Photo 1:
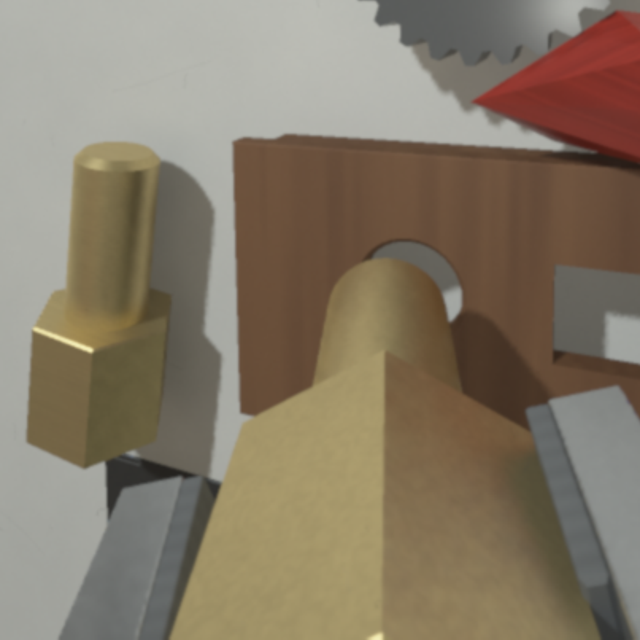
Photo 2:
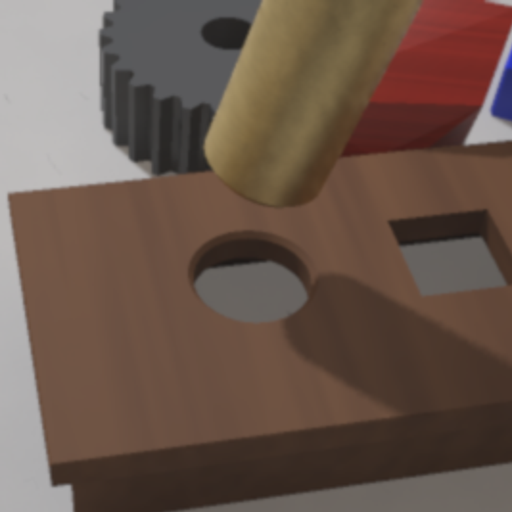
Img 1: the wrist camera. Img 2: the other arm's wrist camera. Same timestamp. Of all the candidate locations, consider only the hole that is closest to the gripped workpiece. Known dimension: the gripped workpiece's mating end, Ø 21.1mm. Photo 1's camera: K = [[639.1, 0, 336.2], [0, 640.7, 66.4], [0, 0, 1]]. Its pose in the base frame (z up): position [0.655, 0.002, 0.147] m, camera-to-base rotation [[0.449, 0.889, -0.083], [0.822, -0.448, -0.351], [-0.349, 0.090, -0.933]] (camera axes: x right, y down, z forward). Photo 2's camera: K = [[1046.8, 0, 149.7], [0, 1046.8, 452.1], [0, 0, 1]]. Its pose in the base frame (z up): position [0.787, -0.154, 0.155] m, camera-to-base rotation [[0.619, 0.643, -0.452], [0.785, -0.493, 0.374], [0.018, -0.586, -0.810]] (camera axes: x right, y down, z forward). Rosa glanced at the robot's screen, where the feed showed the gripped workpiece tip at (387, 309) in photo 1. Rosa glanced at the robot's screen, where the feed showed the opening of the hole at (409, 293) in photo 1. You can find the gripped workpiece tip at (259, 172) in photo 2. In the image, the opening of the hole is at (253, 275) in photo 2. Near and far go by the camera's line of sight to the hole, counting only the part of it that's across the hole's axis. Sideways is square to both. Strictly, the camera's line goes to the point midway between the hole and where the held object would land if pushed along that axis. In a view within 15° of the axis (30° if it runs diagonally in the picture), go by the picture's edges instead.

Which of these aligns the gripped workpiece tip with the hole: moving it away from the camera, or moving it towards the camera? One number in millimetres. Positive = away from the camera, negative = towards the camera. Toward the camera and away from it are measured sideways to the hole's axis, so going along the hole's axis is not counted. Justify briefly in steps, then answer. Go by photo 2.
Photo 2: tip at (259, 172), hole at (253, 275)
Photo 1: tip at (387, 309), hole at (409, 293)
Let g be the gap along the axis, d the offset away from photo 2's camera, and s the offset to the right in photo 2
s ≈ -1.1 mm
In photo 2 it looks 16.9 mm out along the axis: 0.72 g + 0.7 d = 16.9
In photo 1 it looks 4.5 mm out along the axis: 0.47 g - 0.87 d - 0.14 s = 4.5
Solving: g = 18.6 mm, d = 5.0 mm
Answer: -5.0

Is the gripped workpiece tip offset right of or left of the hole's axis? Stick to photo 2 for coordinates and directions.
Left

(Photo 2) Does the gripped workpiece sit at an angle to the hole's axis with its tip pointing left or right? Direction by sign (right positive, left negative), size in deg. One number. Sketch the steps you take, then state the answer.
Tip at (259, 172)
30 mm back along its center line: (335, 12)
If it were straight, that would be at (281, 6)
The difference has a component of 55.4 px right
At about 6.91 px/mm, that's 55.4 / 6.91 = 8.0 mm
Its back end leans asin(8.0 / 30) = 15° that way, so its tip points left
Answer: -15

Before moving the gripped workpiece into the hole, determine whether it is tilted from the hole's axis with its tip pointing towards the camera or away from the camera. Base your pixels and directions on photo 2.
Towards
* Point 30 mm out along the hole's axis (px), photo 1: (364, 370)
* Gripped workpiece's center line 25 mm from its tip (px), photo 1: (386, 397)
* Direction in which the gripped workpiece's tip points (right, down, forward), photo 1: [0.08, -0.12, 0.99]
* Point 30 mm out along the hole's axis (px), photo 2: (271, 135)
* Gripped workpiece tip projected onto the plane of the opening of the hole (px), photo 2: (249, 254)
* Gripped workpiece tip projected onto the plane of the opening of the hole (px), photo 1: (411, 269)
